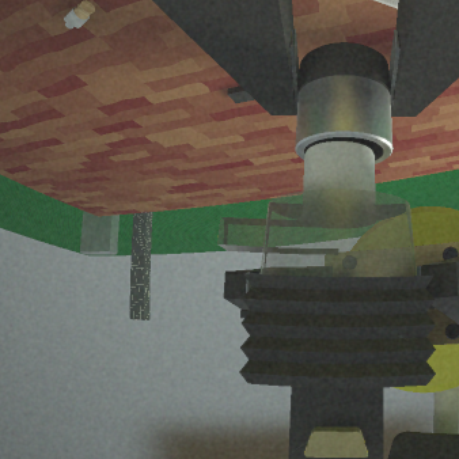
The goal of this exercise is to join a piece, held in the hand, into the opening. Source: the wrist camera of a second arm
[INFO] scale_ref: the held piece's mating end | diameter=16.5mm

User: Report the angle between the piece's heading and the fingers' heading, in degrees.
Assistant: 90 deg

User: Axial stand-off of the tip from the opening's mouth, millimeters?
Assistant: 0.2 mm

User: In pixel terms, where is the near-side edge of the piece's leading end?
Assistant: [339, 141]

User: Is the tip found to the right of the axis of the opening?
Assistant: No

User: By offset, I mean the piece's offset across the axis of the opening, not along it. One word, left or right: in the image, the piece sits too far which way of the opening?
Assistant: left

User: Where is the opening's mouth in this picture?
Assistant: [343, 152]

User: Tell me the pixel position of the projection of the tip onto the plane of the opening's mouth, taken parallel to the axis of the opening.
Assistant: [339, 153]

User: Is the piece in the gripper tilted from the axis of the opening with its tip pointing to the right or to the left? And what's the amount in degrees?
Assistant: 0 deg

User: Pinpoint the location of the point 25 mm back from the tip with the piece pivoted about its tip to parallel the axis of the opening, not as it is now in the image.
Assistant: [338, 260]

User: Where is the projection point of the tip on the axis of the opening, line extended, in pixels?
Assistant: [343, 153]
